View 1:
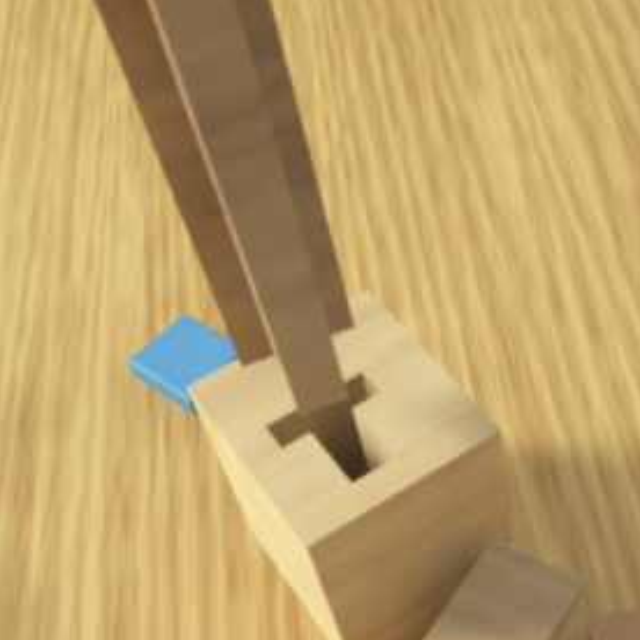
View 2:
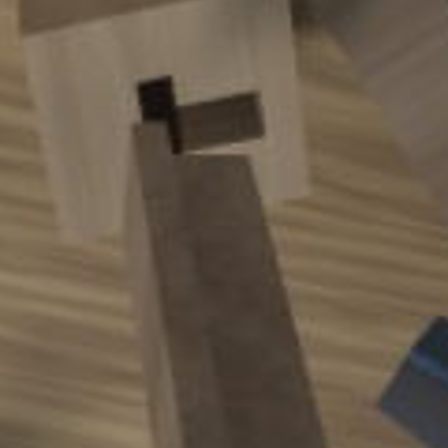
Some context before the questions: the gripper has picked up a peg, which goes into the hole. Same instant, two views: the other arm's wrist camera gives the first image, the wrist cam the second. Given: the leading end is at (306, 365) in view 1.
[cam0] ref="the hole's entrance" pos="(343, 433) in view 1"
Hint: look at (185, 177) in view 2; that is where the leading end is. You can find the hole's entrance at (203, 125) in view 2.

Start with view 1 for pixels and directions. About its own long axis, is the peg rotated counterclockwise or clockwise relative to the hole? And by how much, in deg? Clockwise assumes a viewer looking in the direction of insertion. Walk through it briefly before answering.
Across its leading end, its midline runs from (249, 386) to (363, 345)
Matched to the hole, that would run from (254, 395) to (357, 337)
So it's rolled about 13° clockwise
Answer: clockwise, 13 degrees
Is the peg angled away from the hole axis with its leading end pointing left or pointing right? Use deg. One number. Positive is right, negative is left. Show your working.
Leading end at (306, 365)
50 mm back along its center line: (200, 40)
If it were straight, that would be at (205, 34)
The difference has a component of 6.6 px left
At about 9.95 px/mm, that's 6.6 / 9.95 = 0.7 mm
Its back end leans asin(0.7 / 50) = 1° that way, so its leading end points right
Answer: +1
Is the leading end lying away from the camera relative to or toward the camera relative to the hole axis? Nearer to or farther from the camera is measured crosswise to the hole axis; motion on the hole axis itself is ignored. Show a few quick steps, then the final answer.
View 1: leading end at (306, 365), hole at (343, 433)
View 2: leading end at (185, 177), hole at (203, 125)
Let g be the gap along the axis, d the offset away from view 1's camera, and s the offset to the right in view 1
s ≈ -2.2 mm
In view 1 it looks 10.5 mm out along the axis: 0.64 g + 0.77 d + 0.01 s = 10.5
In view 2 it looks -3.8 mm across the axis (right is positive): -0.93 d + 0.37 s = -3.8
Solving: g = 12.6 mm, d = 3.2 mm
Answer: away
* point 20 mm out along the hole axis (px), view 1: (316, 340)
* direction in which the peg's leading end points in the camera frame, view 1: [0.08, 0.54, 0.84]
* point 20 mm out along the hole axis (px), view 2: (216, 189)
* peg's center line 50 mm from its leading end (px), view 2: (226, 374)
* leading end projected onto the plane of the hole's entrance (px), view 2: (178, 138)
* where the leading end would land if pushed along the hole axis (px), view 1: (323, 421)
